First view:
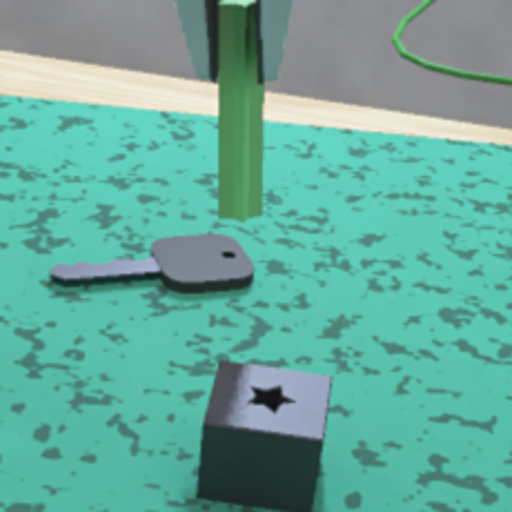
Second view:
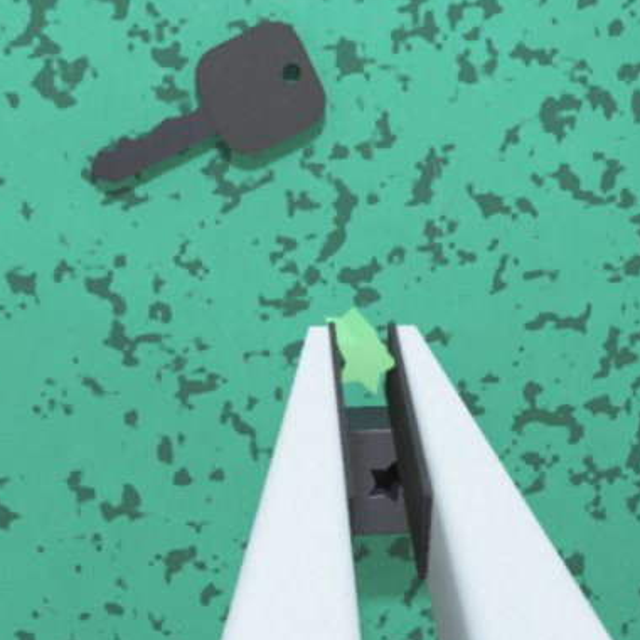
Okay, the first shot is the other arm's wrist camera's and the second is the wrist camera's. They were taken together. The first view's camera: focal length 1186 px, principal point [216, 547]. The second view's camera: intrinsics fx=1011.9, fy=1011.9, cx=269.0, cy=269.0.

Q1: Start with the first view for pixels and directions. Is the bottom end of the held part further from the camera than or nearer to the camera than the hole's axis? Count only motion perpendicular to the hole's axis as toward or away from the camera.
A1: Further
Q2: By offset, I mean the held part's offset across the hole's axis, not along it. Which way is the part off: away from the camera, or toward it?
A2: away
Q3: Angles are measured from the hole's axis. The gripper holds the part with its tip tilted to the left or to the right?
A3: The tip is tilted to the right.
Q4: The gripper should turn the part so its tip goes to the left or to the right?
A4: So the tip goes to the left.
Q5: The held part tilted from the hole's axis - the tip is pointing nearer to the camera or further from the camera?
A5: Nearer
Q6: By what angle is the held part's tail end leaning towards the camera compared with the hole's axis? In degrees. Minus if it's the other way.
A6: -5
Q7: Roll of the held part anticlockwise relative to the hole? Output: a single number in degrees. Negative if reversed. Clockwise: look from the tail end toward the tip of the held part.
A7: 0
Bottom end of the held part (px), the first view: [239, 215]
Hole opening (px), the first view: [269, 397]
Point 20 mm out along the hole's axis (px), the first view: [281, 308]
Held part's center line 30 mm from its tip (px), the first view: [240, 64]
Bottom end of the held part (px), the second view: [345, 331]
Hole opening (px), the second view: [389, 482]
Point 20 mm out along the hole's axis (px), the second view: [411, 518]
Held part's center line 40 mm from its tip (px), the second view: [364, 361]
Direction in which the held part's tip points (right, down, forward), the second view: [0.01, -0.05, 1.00]
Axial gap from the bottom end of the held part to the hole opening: 19.6 mm
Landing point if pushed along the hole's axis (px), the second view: [329, 313]
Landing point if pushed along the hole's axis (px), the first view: [231, 298]
